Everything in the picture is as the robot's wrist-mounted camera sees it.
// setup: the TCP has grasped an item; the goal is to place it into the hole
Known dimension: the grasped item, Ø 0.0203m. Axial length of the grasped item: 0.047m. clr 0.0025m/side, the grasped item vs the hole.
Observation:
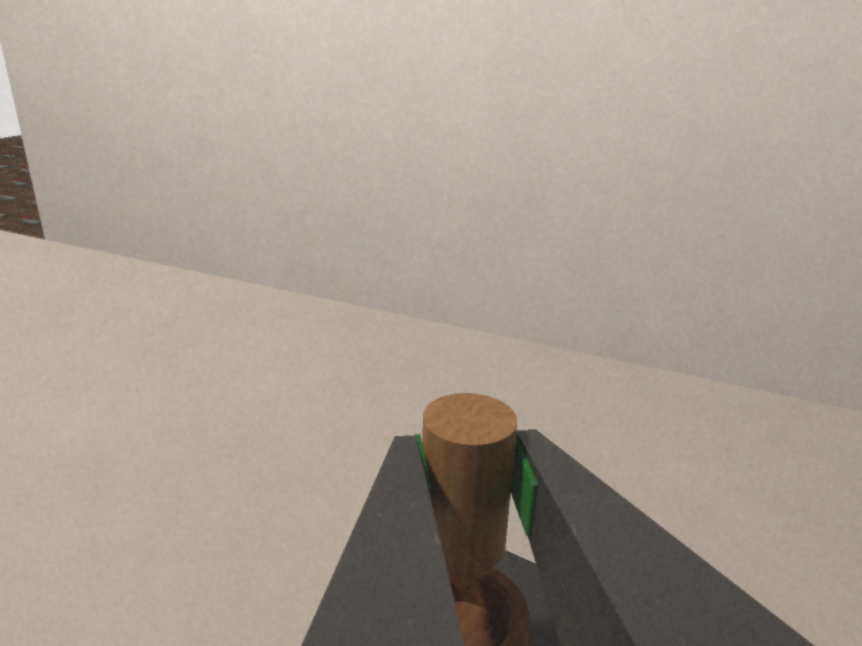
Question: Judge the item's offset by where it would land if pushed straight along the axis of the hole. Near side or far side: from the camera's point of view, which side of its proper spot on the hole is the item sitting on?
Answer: Far side
